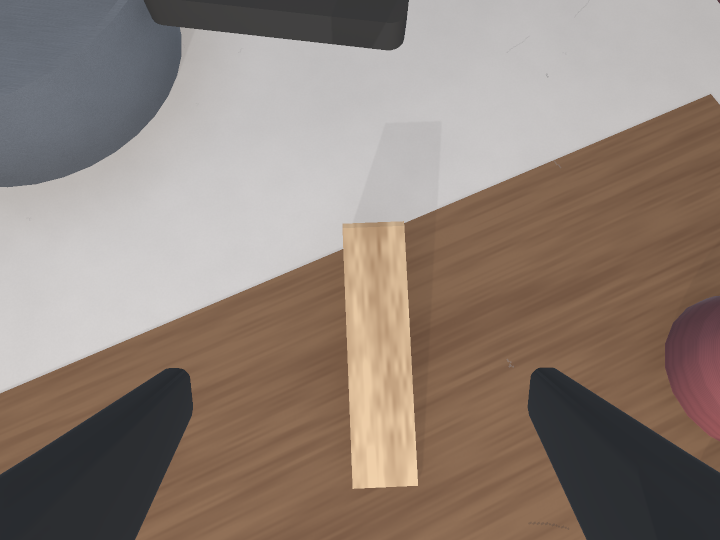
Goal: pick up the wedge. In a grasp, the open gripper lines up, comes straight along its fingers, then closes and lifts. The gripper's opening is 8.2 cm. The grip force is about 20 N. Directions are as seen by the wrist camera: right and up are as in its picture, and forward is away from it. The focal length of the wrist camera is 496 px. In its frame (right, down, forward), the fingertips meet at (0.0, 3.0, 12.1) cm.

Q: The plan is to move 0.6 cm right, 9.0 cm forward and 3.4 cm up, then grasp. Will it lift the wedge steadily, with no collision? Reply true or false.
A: true

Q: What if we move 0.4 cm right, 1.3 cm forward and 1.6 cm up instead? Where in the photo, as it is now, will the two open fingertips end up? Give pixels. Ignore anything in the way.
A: (222, 320) and (527, 320)

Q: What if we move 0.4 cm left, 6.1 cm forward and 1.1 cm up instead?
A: (236, 320) and (461, 320)
